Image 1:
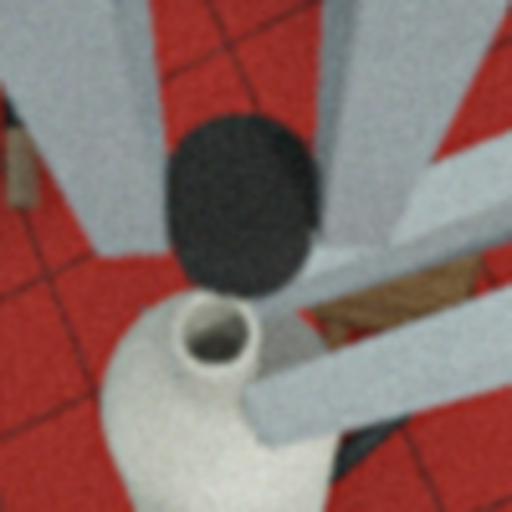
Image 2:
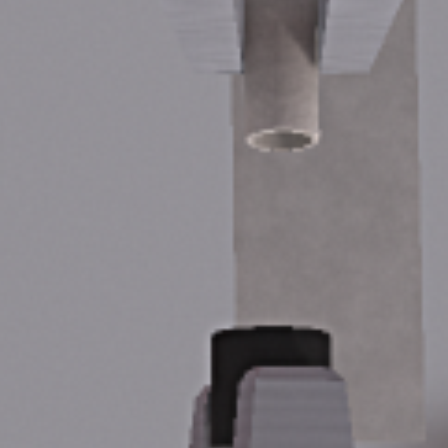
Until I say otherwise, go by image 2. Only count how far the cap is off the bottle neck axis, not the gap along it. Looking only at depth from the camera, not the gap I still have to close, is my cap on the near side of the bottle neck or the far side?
It's on the near side.
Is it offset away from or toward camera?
Toward
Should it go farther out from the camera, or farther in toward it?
Farther out from the camera, 4.2 mm.
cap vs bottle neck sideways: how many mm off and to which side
1.6 mm, left
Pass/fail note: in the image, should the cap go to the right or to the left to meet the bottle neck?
To the right
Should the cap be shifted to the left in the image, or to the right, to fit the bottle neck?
It should be shifted to the right.
